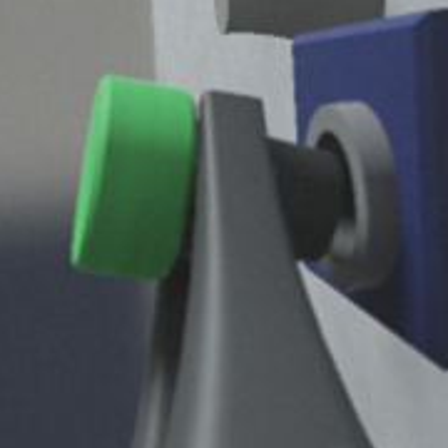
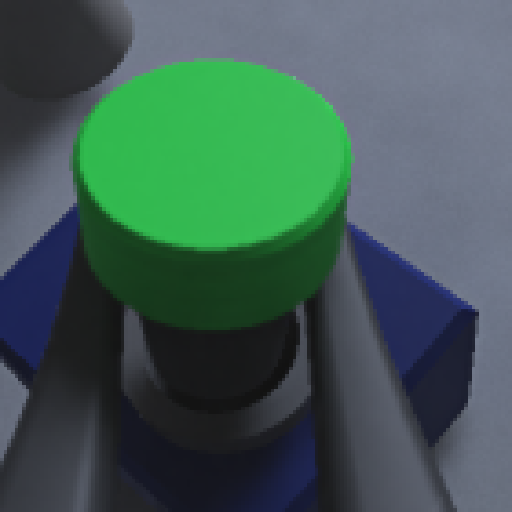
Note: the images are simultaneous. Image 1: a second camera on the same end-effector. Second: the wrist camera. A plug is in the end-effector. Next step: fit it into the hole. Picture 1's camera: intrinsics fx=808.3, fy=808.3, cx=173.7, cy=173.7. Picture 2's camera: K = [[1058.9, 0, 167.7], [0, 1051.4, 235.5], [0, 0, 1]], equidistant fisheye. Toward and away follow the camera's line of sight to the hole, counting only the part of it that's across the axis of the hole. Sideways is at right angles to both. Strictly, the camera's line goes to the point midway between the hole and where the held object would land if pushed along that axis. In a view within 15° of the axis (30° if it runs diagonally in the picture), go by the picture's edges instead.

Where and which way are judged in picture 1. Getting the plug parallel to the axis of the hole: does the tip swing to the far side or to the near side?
Near side
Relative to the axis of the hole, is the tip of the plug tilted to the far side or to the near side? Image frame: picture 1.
Far side
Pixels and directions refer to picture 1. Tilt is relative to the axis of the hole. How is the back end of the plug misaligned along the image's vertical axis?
Tilted up
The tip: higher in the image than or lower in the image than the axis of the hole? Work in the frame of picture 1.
Lower
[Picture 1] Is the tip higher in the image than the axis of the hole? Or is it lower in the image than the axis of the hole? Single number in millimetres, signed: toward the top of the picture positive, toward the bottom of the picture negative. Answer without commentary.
-1.4
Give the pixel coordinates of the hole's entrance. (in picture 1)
[332, 197]
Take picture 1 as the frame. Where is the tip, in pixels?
[320, 207]
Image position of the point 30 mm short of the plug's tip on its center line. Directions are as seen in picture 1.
[140, 180]
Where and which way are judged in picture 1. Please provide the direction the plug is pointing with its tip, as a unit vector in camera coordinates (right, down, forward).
[0.98, 0.15, 0.16]
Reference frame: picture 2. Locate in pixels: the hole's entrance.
[220, 338]
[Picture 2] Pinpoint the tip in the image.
[215, 342]
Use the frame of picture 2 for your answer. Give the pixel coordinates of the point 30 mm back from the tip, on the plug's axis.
[212, 197]
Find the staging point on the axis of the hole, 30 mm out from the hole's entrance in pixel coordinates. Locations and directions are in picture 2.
[174, 234]
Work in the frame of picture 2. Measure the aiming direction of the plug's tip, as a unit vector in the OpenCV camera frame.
[0.04, 0.63, 0.77]
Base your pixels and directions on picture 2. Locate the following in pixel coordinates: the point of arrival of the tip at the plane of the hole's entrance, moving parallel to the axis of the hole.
[218, 348]
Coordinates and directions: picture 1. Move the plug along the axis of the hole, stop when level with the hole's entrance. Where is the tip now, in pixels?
[334, 205]
